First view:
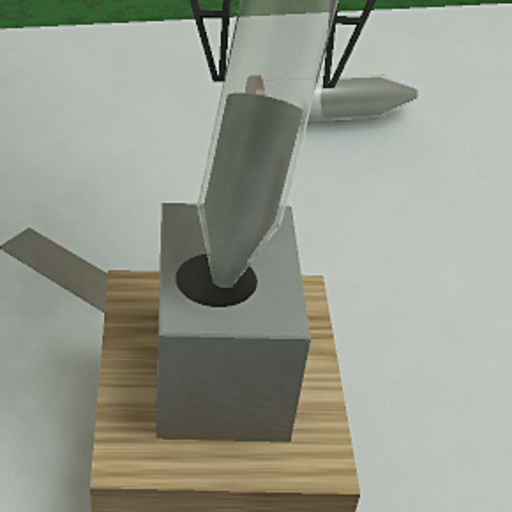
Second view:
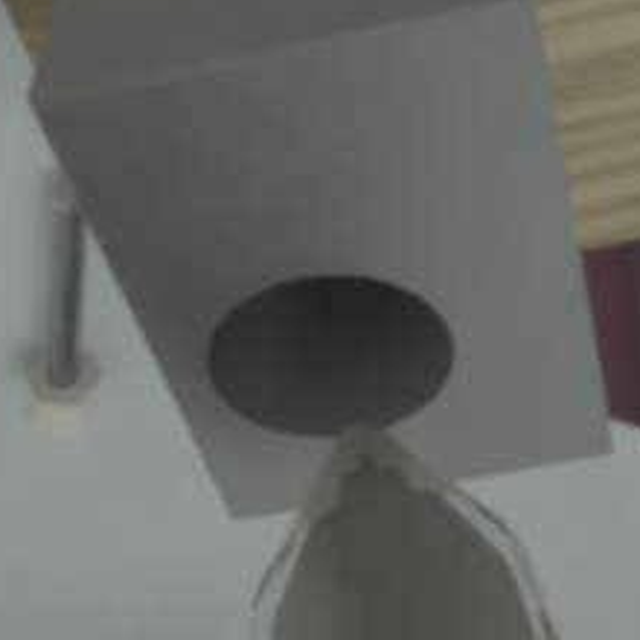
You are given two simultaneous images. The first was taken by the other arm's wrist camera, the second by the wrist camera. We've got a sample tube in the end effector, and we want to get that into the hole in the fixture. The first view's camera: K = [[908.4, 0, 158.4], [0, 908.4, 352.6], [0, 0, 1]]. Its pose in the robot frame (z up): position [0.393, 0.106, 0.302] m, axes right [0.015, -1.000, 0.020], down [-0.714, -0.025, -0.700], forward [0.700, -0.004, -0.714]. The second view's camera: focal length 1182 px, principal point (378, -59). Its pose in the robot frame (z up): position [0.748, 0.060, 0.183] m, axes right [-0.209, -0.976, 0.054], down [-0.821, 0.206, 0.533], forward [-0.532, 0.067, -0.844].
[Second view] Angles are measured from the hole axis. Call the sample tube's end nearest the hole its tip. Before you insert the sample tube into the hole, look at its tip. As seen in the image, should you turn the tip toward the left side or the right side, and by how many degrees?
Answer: The right side, 5 degrees
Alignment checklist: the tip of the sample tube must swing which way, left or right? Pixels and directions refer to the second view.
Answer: right
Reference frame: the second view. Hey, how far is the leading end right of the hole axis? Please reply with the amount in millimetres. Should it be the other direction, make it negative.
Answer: 3.3
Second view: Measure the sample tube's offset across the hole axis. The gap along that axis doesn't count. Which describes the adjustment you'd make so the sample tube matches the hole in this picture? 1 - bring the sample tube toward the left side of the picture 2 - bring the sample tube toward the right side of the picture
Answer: 1
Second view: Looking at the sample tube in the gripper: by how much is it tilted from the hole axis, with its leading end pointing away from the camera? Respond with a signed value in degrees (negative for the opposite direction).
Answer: 19
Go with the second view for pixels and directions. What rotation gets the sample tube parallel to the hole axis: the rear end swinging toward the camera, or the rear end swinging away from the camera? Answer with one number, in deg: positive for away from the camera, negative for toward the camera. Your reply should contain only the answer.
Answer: 19
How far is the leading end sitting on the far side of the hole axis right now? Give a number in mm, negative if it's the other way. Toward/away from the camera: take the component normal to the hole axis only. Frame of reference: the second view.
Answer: 8.5
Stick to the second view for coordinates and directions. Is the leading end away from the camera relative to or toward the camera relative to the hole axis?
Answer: away
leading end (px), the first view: (222, 283)
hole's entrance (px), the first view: (216, 279)
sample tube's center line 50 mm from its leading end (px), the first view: (256, 140)
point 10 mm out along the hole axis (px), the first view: (218, 257)
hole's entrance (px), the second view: (331, 360)
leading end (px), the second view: (363, 450)
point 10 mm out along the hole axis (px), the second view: (333, 437)
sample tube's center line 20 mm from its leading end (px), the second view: (388, 578)
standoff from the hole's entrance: 6.0 mm
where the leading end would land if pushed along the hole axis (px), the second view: (361, 405)
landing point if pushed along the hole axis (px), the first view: (221, 296)
